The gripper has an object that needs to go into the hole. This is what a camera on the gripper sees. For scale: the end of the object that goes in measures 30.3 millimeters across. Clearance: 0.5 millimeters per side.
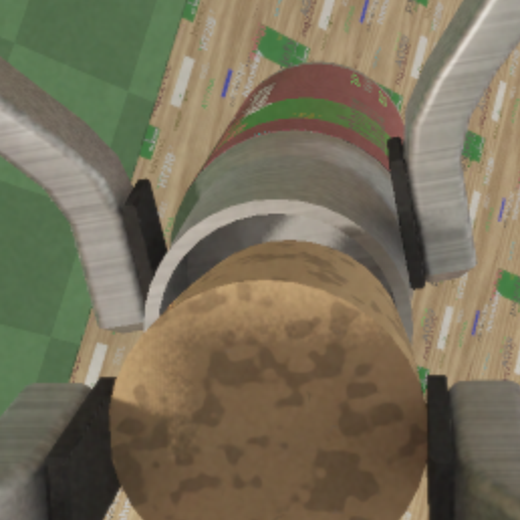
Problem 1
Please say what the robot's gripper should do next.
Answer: Shift the object 2.0 mm left and 2.6 mm away from the camera. Then slide it straight in.
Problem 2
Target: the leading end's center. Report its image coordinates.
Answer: (291, 350)
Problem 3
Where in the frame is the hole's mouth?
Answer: (278, 329)
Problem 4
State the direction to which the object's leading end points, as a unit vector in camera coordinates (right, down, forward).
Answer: [0.01, -0.19, 0.98]
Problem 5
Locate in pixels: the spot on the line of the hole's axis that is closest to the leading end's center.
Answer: (270, 366)
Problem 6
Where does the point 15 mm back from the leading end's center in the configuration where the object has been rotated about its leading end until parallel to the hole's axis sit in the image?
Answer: (281, 404)
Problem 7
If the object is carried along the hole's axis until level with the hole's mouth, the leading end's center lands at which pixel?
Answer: (298, 313)
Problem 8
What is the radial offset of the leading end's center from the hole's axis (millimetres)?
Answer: 3.3
